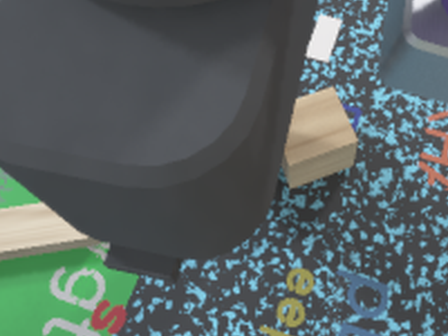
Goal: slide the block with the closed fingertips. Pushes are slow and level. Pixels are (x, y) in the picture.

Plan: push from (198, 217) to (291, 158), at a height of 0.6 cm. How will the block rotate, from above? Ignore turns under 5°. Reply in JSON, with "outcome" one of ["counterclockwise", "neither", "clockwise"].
{"outcome": "neither"}
